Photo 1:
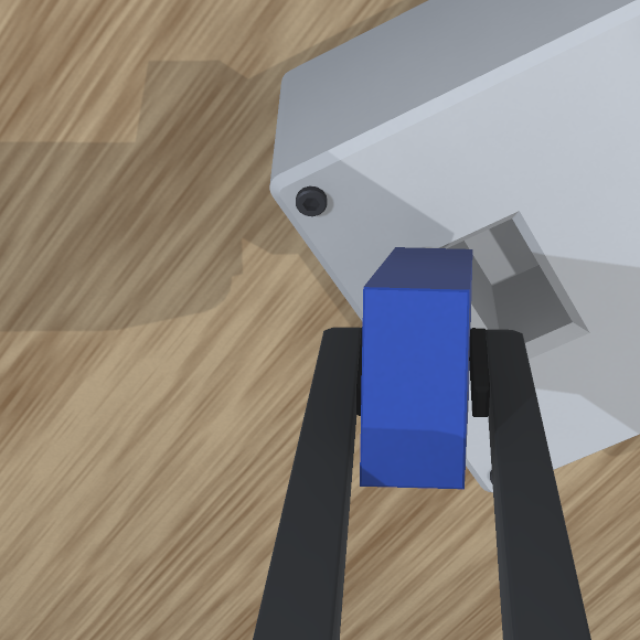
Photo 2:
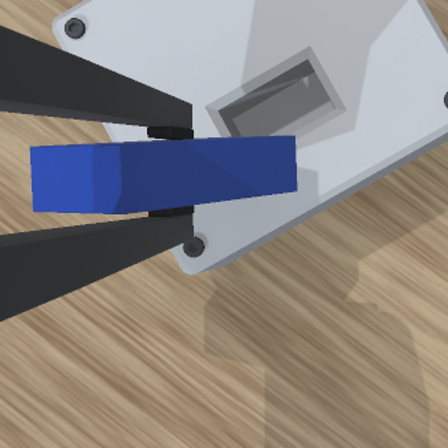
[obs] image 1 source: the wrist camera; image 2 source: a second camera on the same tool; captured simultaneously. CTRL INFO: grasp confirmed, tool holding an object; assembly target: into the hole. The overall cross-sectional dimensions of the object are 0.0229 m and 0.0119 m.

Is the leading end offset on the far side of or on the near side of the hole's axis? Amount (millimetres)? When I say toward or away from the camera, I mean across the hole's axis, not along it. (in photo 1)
Near side, 5 mm

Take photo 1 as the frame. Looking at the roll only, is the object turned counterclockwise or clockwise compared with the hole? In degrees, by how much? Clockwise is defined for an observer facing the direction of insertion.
Clockwise, 29°

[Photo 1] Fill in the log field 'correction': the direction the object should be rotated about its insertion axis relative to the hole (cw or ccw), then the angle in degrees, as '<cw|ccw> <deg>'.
ccw 29

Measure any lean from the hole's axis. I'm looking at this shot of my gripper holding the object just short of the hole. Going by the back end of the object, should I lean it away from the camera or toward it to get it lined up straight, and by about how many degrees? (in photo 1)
Away from the camera, 30°

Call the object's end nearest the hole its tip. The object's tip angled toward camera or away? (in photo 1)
away

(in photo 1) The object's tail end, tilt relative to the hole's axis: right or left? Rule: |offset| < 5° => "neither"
neither

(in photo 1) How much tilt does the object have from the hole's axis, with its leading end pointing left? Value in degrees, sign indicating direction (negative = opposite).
-1
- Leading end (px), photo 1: [432, 321]
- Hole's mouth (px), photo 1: [508, 295]
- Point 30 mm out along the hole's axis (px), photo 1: [529, 418]
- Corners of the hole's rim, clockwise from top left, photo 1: [439, 259], [513, 225], [574, 329], [504, 360]
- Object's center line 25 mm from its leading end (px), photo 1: [425, 348]
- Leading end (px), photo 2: [254, 163]
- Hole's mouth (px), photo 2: [275, 108]
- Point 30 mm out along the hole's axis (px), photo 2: [255, 92]
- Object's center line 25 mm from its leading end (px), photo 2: [177, 170]
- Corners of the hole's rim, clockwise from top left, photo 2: [216, 109], [307, 57], [335, 107], [243, 159]
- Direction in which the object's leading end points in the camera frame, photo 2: [0.57, -0.06, 0.82]
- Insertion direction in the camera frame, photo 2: [0.09, 0.05, 0.99]
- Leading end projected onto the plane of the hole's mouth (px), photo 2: [261, 166]
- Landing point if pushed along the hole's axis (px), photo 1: [428, 280]

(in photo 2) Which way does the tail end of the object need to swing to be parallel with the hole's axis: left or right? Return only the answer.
Right

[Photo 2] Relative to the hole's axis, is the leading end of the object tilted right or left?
Right
